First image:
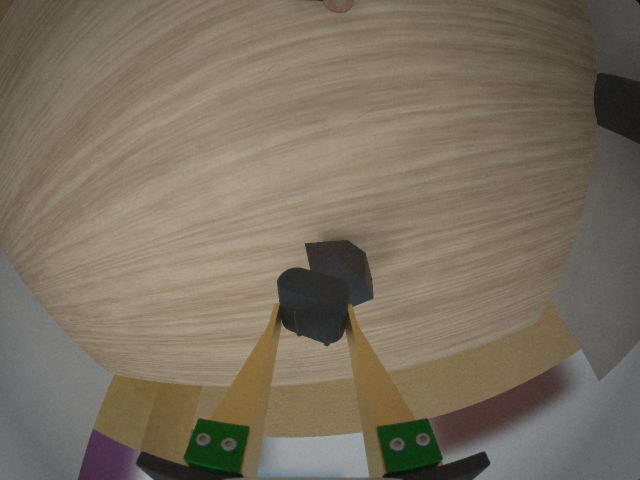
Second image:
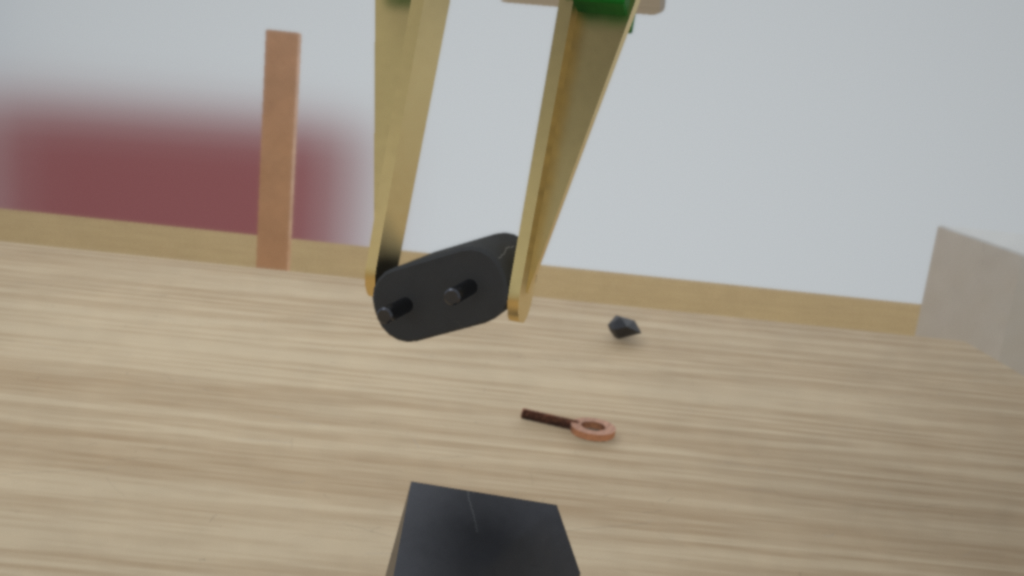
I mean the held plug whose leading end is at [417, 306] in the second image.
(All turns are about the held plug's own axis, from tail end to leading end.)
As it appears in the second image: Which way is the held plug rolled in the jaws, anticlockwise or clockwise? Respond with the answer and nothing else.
Anticlockwise

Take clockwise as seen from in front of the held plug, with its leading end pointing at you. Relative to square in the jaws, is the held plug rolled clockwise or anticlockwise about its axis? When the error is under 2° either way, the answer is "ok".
Anticlockwise

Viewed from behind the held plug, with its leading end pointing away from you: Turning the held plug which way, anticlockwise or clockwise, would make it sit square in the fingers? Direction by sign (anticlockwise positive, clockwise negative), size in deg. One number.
24

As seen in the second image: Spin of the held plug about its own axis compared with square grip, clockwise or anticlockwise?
Anticlockwise
